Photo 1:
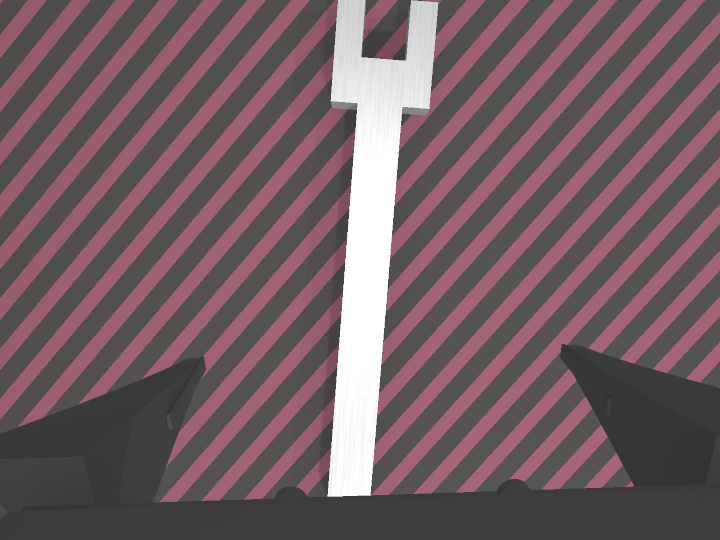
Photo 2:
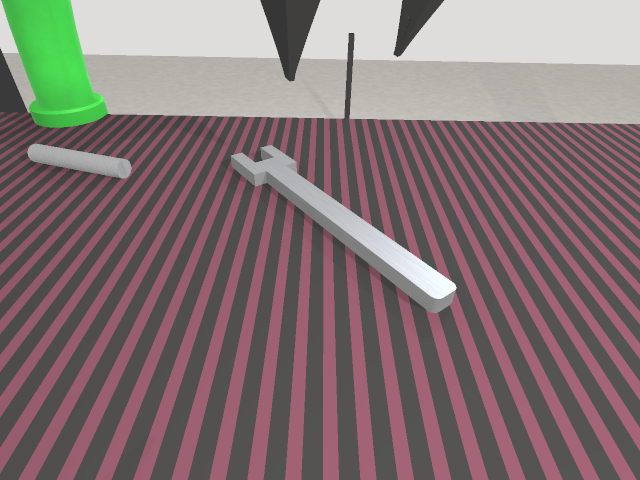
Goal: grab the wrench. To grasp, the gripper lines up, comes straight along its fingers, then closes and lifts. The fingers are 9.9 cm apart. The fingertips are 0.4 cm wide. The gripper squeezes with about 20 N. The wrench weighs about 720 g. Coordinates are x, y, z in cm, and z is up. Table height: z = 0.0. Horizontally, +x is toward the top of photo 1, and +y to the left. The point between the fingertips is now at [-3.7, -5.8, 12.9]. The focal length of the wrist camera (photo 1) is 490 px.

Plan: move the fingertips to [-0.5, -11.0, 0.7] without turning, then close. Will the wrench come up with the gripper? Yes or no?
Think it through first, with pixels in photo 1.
Open fingertips: [375, 242] and [565, 235]
Their height above the table: 0.7 cm
Way in: a finger hits the wrench at [375, 249].
Answer: No

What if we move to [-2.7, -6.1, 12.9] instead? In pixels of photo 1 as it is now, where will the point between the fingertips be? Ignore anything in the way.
[392, 320]

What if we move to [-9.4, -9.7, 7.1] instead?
[472, 462]

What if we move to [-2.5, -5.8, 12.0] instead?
[381, 310]
